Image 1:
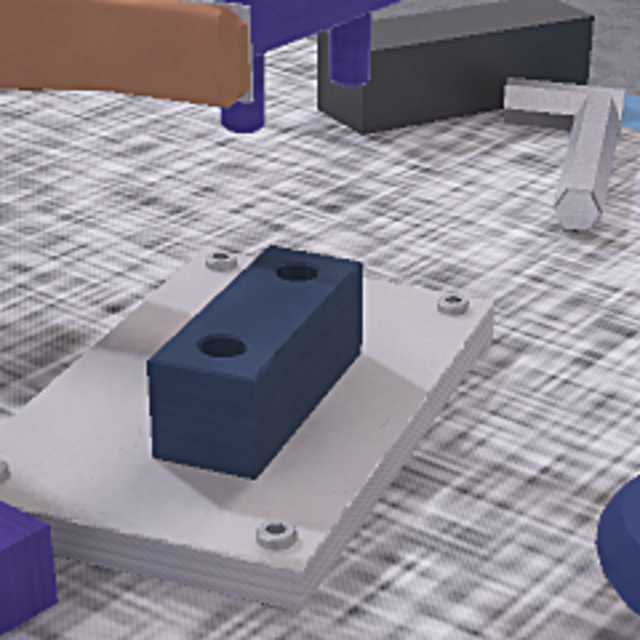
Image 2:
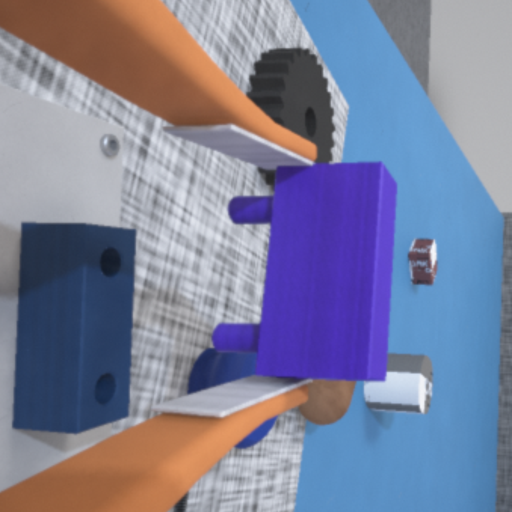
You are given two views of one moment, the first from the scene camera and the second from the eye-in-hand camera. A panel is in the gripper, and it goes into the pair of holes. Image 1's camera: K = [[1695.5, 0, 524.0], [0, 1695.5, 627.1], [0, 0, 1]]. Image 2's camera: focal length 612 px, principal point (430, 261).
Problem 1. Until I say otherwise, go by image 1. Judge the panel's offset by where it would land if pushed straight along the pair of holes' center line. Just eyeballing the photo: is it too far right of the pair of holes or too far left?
It's too far right.
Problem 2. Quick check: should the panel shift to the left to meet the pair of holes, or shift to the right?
It should shift to the left.
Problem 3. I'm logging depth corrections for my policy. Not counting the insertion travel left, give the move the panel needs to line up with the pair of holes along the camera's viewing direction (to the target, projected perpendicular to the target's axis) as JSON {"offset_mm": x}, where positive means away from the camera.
{"offset_mm": -10.3}
